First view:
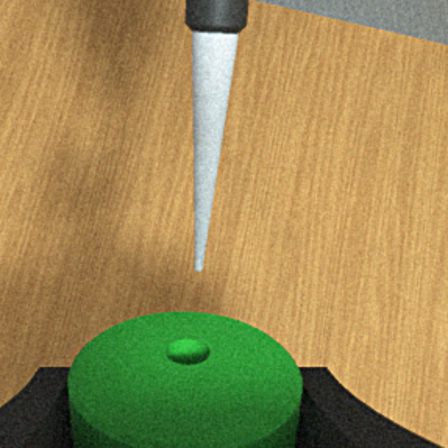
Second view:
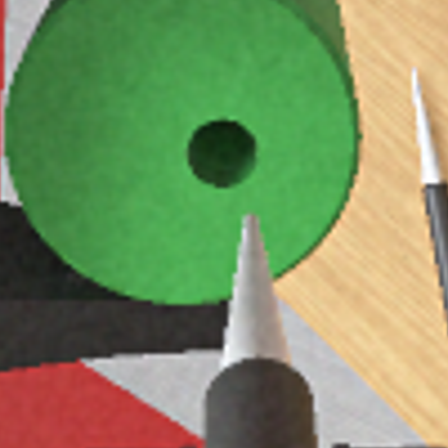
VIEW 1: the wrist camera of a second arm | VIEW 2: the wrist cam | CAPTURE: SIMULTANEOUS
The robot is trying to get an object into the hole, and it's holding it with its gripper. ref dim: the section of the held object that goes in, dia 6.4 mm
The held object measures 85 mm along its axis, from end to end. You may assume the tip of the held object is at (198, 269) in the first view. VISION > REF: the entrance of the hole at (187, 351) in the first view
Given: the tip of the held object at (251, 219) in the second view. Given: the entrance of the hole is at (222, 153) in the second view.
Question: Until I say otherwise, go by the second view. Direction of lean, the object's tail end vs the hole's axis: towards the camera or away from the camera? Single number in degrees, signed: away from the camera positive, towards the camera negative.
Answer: +3
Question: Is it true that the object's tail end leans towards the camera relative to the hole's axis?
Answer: No
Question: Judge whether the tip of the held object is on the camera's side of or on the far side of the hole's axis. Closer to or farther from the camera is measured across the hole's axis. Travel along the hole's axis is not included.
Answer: Far side
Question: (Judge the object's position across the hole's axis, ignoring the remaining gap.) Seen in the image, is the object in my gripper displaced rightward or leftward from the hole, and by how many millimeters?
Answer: Rightward, 3 mm
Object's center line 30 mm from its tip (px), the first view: (211, 77)
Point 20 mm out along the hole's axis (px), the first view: (189, 242)
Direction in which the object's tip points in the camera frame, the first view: [-0.04, 0.91, 0.42]
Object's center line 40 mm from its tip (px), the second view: (259, 426)
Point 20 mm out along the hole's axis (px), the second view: (218, 220)
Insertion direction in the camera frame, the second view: [-0.01, -0.33, 0.95]
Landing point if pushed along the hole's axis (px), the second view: (251, 173)
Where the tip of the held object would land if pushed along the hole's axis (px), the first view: (196, 340)
